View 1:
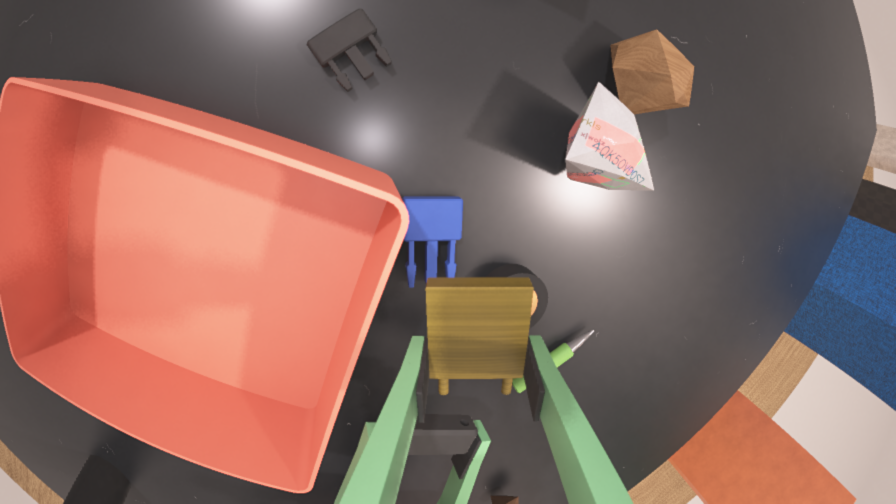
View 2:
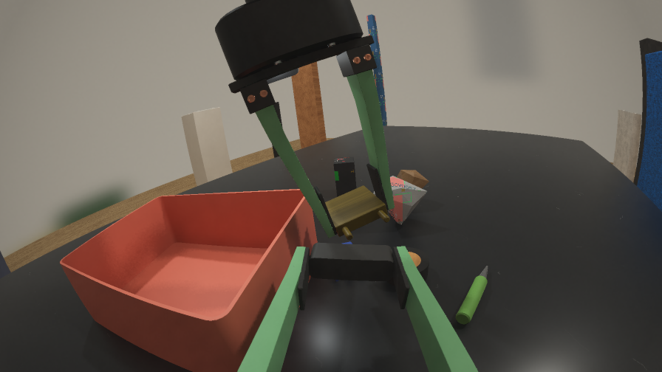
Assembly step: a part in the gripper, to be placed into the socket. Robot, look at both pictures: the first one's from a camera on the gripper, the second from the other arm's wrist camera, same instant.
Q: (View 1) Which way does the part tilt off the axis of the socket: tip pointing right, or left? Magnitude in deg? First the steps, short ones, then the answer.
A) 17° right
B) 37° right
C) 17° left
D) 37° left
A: Tip at (474, 392)
50 mm back along its center line: (478, 301)
If it were straight, that would be at (517, 303)
The difference has a component of 35.6 px left
At about 2.41 px/mm, that's 35.6 / 2.41 = 14.8 mm
Its back end leans asin(14.8 / 50) = 17° that way, so its tip points right
Final answer: A
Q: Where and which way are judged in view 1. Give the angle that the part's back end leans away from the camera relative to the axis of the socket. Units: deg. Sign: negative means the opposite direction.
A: -11
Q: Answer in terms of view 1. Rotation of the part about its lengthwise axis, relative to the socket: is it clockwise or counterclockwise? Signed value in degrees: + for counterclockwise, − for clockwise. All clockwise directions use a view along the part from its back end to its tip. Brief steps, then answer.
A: Across its tip, its midline runs from (438, 392) to (510, 392)
Matched to the socket, that would run from (440, 400) to (507, 384)
So it's rolled about 19° clockwise
Final answer: -19
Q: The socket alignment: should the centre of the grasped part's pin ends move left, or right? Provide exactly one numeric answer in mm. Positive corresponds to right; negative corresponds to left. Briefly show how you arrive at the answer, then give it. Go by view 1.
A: Tip at (474, 392), socket at (438, 422)
Gap along the axis ≈ 24.6 mm
Pushed straight in, it lands at (457, 427)
Its miss has a component of 18.5 px right
Scale that way ≈ 1.95 px/mm
Offset = 18.5 / 1.95 = 9.5 mm
Final answer: -9.5
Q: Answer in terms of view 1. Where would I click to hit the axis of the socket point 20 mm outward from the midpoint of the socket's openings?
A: (452, 394)
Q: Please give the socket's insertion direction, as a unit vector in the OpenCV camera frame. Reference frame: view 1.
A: [-0.32, 0.91, 0.28]
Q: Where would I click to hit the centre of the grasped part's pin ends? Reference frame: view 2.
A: (369, 228)
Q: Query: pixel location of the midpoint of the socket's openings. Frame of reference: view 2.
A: (355, 252)
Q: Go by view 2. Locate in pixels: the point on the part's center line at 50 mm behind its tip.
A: (347, 202)
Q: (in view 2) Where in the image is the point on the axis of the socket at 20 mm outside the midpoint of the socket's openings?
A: (355, 235)
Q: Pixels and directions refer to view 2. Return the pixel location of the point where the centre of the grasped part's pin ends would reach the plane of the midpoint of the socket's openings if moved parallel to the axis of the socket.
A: (370, 248)
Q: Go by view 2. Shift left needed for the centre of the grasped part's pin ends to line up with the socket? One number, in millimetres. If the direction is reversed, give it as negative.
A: 9.4
